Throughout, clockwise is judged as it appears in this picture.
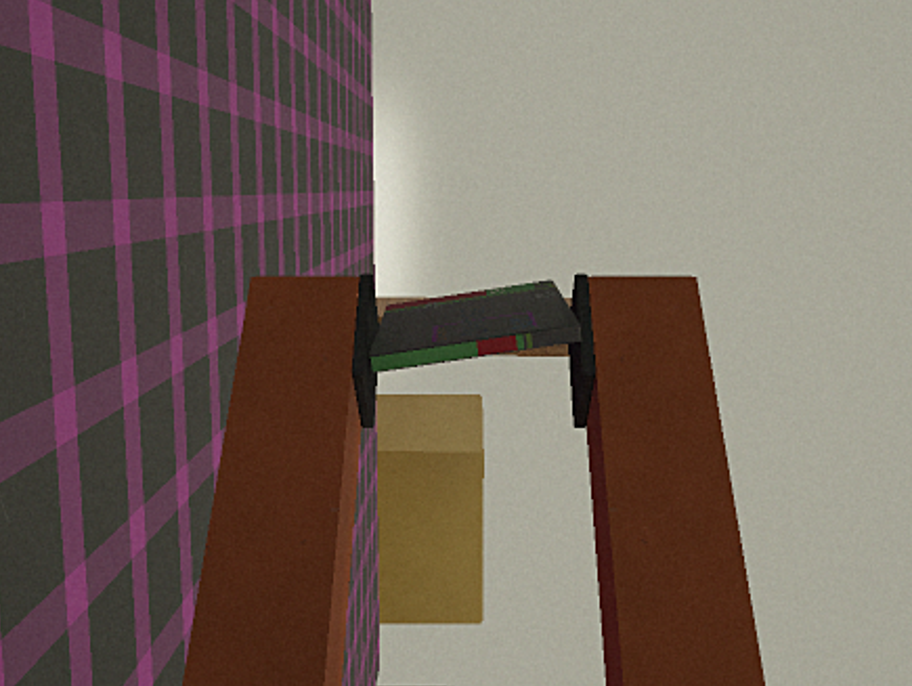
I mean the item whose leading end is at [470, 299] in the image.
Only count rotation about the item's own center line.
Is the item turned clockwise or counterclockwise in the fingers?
Counterclockwise

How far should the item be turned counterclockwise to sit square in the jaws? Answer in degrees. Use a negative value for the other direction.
-9
